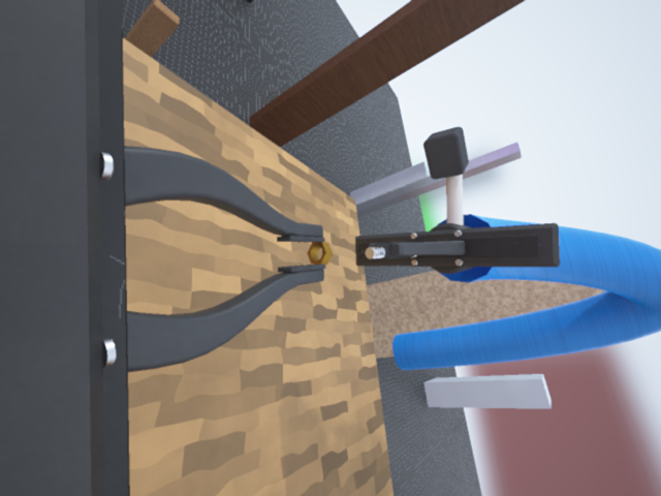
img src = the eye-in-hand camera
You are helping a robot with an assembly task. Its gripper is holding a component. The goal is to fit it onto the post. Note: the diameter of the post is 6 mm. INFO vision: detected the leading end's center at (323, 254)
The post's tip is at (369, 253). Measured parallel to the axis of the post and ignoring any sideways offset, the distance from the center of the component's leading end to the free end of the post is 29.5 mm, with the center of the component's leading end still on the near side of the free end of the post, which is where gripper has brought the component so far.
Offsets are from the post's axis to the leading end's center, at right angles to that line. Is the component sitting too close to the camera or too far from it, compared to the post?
Too far
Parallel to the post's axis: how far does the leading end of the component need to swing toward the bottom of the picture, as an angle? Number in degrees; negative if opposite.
-7
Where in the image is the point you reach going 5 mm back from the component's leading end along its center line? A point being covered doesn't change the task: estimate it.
(316, 252)
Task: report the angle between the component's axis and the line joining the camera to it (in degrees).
40
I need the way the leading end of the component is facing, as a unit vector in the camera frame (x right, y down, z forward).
[0.62, 0.12, 0.78]
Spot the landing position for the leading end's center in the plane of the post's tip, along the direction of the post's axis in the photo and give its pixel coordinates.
(359, 253)
